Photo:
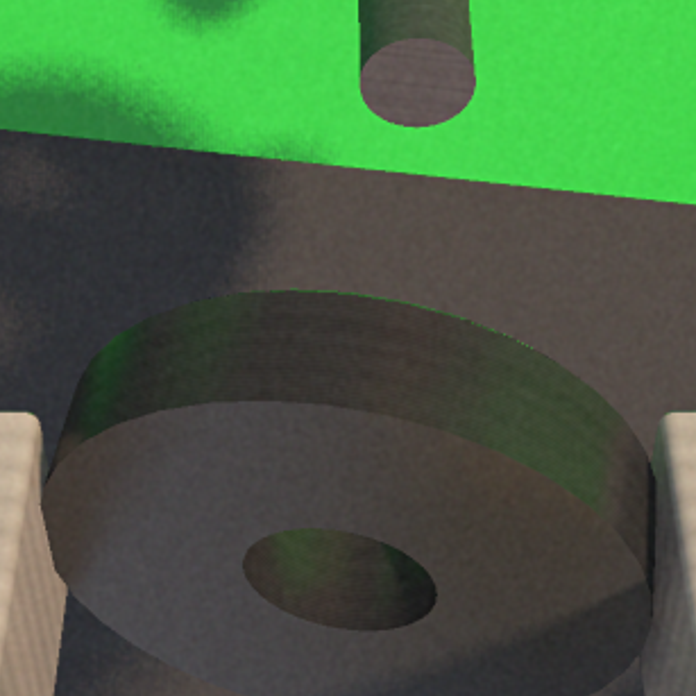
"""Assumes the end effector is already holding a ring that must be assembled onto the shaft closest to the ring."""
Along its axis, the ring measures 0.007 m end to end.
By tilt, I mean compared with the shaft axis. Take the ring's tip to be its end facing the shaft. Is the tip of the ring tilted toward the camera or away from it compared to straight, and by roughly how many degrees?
Toward the camera, 6°
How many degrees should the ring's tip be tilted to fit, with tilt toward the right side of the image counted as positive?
-10°
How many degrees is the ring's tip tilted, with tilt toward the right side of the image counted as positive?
10°
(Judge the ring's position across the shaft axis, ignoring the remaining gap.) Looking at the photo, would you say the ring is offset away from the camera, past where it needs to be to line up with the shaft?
Yes
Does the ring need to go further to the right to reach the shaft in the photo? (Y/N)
Y
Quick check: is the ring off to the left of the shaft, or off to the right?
It's off to the left.
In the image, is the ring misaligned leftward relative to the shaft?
Yes
